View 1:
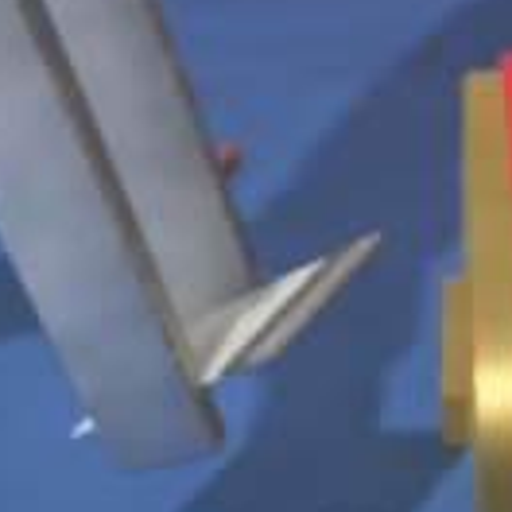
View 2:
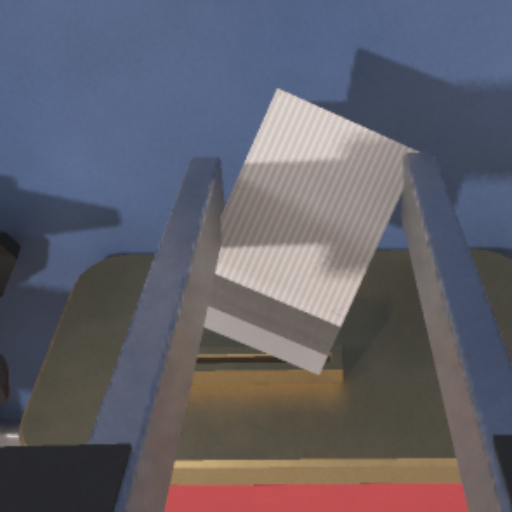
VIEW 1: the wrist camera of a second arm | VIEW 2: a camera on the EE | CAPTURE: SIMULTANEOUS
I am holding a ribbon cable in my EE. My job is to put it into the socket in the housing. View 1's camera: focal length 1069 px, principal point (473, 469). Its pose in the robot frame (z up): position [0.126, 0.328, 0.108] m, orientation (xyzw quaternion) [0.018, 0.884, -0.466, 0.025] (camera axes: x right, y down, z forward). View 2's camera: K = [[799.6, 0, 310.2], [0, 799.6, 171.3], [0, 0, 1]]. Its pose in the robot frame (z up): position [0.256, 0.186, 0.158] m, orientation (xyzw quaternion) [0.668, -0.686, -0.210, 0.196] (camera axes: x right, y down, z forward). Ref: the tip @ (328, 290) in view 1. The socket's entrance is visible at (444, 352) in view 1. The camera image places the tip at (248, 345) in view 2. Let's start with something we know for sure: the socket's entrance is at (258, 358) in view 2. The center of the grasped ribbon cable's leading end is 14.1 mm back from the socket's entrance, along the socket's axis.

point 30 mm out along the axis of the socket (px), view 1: (221, 365)
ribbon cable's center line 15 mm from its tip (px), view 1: (256, 322)
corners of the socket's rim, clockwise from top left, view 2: (187, 356), (330, 354), (330, 360), (186, 362)
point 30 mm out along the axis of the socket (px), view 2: (248, 245)
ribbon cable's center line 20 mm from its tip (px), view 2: (291, 248)
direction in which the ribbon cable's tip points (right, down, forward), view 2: [-0.41, 0.91, 0.05]
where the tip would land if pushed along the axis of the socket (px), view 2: (253, 396)
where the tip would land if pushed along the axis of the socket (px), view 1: (438, 284)
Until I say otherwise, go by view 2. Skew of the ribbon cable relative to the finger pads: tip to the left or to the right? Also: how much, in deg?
left, 26°
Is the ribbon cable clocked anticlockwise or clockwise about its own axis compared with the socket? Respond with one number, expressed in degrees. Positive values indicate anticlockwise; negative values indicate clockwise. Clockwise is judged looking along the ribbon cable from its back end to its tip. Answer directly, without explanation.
-1
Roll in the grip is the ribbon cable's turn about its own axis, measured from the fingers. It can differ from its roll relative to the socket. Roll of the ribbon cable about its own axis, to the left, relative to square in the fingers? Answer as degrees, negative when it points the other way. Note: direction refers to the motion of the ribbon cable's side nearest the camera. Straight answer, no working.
-5
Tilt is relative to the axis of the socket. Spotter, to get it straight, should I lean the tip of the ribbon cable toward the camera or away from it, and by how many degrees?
Away from the camera, 28°
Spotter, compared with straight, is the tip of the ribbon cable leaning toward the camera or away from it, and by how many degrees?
Toward the camera, 28°
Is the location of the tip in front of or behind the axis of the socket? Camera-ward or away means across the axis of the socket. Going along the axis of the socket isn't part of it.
in front
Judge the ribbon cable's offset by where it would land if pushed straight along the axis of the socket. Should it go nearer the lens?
No
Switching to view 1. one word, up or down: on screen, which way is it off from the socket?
up
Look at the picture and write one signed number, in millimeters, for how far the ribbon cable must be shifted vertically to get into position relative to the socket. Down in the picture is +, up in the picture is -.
+8.9 mm
